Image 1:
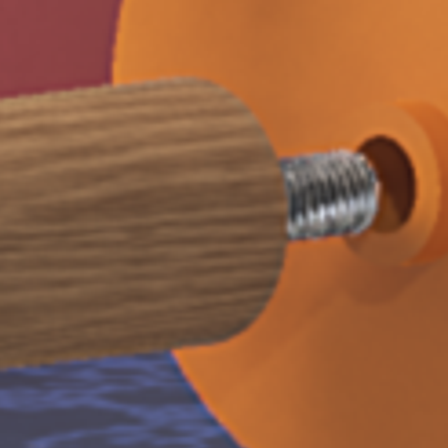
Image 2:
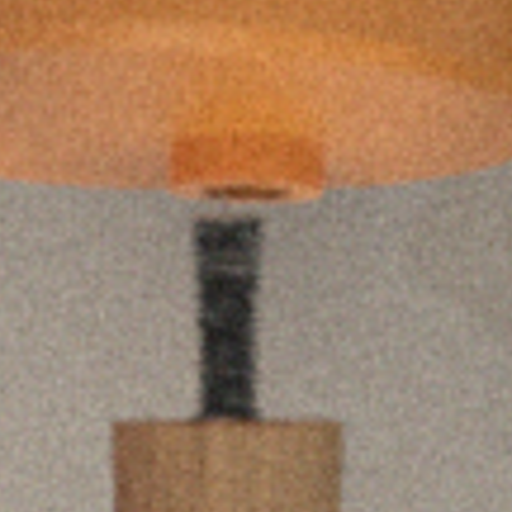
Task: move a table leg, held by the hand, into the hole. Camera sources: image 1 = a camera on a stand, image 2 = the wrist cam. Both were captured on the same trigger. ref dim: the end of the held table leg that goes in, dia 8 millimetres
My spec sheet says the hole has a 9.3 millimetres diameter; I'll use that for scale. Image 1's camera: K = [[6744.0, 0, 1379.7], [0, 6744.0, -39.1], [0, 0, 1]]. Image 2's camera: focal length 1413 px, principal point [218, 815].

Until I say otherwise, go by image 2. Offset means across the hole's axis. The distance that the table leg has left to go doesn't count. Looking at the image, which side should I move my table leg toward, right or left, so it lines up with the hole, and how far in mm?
Right, 2 mm
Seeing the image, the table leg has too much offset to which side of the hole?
The left
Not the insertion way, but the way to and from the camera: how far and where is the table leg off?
1 mm too far from the camera
